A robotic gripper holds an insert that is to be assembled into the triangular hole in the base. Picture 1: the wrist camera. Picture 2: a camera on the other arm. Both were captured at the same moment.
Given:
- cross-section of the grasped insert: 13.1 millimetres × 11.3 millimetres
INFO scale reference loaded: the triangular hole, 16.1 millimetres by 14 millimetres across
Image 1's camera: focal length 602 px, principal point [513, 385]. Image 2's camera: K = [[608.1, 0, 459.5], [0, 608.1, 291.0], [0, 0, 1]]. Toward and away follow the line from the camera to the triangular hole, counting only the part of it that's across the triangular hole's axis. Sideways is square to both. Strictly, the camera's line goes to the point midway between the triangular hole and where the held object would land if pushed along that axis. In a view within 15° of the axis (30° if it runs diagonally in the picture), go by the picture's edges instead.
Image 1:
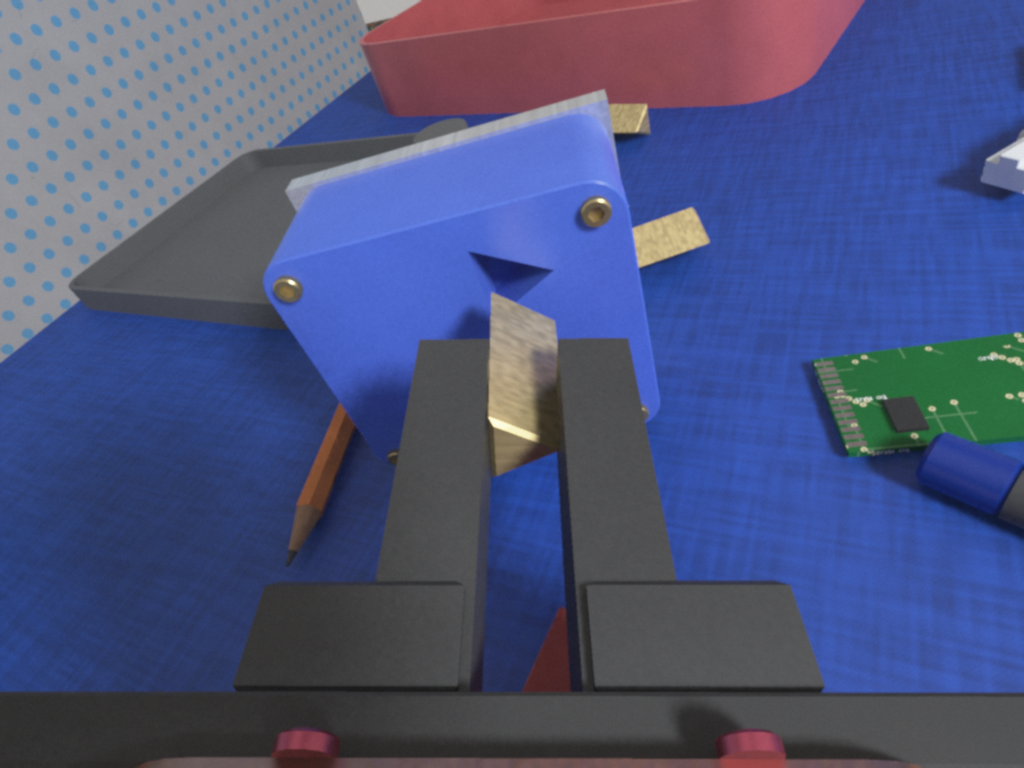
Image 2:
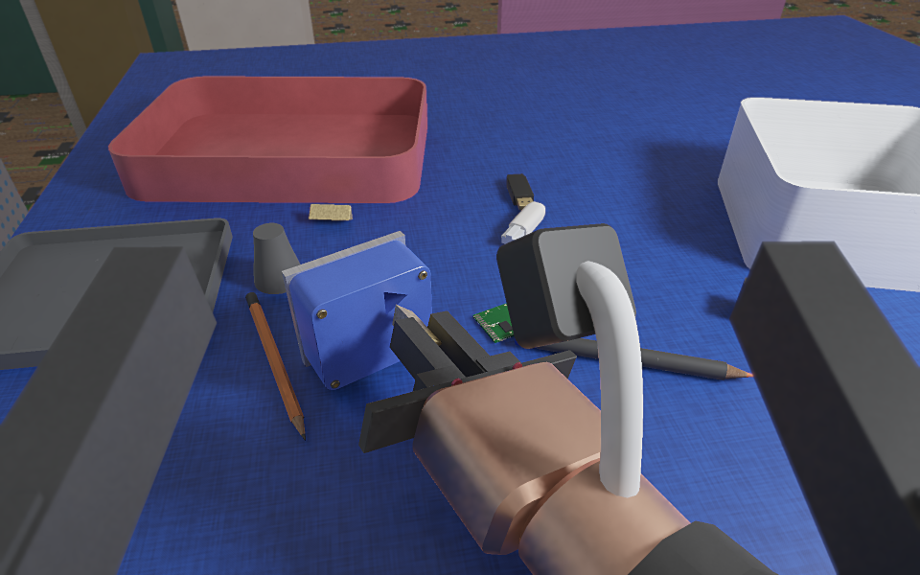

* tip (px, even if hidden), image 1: [513, 319]
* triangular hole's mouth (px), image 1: [505, 281]
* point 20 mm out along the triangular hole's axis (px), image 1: [503, 352]
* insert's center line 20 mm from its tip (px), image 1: [515, 393]
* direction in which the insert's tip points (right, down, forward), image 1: [-0.01, -0.67, 0.74]
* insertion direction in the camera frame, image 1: [0.00, -0.69, 0.72]
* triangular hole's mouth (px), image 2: [392, 300]
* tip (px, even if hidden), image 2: [399, 312]
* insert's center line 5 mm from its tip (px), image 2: [404, 317]
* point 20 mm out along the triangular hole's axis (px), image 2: [411, 321]
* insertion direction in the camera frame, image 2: [-0.55, -0.53, 0.65]
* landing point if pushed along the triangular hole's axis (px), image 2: [393, 306]
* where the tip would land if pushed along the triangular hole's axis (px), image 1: [513, 299]

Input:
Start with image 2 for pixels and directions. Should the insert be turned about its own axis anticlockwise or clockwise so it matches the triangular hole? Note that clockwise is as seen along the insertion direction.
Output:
anticlockwise

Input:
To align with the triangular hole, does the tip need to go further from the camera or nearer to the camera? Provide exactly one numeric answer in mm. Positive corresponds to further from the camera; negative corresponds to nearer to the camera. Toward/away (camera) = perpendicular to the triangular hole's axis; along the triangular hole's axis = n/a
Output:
-4

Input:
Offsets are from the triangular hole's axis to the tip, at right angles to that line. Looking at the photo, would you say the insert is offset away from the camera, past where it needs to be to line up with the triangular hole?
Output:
Yes

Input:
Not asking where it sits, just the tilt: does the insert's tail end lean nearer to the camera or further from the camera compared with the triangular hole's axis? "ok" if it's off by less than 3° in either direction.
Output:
ok

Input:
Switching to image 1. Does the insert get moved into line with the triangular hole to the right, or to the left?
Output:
left

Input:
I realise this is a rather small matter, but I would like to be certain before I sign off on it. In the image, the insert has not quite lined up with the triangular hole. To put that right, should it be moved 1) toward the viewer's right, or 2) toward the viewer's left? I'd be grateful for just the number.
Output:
2

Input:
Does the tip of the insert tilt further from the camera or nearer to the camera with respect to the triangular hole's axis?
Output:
further

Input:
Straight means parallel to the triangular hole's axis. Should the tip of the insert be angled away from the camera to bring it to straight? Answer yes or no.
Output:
no
